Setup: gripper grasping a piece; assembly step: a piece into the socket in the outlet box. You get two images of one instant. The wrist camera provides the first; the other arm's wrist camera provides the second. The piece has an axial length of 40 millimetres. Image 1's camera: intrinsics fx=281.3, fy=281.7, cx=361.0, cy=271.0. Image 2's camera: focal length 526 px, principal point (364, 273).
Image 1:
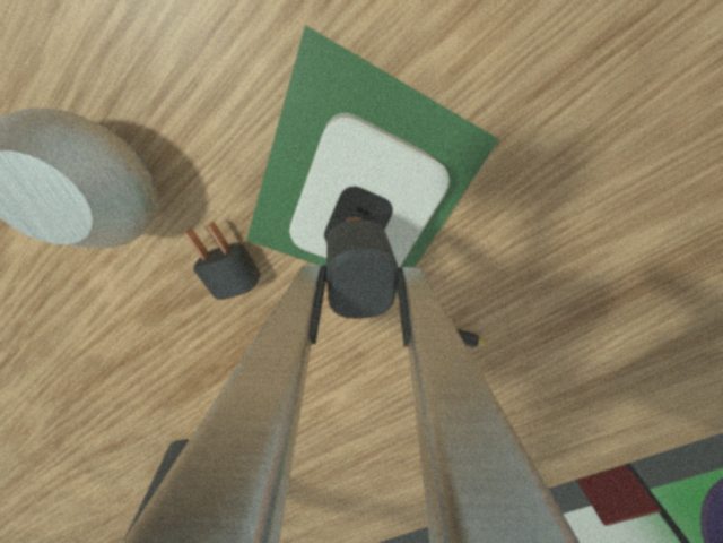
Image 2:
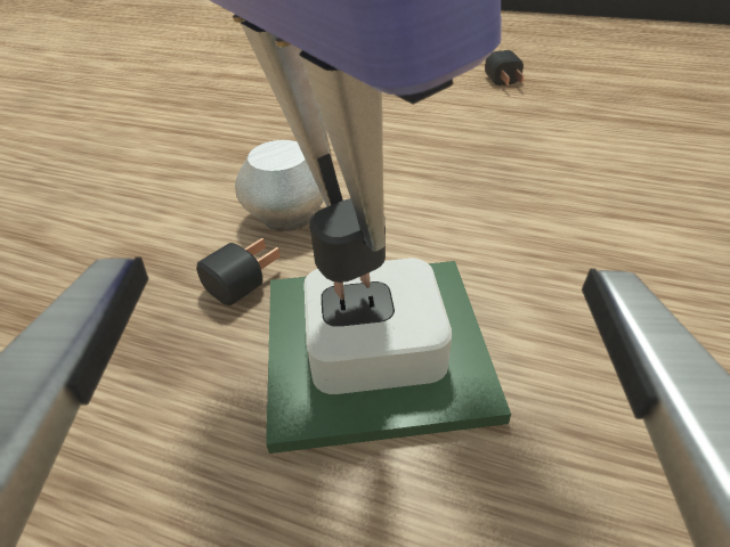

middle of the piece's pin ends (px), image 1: (353, 232)
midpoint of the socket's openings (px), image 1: (357, 224)
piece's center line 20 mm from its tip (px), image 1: (357, 256)
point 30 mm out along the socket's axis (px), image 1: (361, 257)
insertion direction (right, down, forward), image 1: [-0.06, -0.55, 0.83]
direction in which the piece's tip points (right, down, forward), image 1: [-0.09, -0.56, 0.82]
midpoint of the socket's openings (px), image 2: (357, 303)
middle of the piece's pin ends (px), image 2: (352, 289)
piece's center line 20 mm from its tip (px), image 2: (349, 255)
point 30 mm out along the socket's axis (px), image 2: (353, 250)
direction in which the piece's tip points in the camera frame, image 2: [0.03, 0.71, 0.71]
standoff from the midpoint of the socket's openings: 7 mm
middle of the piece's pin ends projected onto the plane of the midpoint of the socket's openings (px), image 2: (353, 301)
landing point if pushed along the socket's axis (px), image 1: (353, 225)
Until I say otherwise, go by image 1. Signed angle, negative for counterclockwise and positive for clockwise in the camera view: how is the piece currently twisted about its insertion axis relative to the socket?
-24.1°
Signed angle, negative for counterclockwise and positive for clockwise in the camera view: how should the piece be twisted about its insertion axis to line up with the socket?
24.1°
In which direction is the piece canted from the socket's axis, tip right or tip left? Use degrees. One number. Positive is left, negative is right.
2.1
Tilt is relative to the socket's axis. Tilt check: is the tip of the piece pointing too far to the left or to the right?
left
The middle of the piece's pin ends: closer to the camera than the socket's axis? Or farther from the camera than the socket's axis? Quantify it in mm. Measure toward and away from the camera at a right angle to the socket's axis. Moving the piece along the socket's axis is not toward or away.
1 mm farther
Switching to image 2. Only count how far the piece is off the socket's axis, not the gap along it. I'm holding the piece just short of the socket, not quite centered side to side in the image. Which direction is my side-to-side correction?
Rightward.
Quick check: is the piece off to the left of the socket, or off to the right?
It's off to the left.
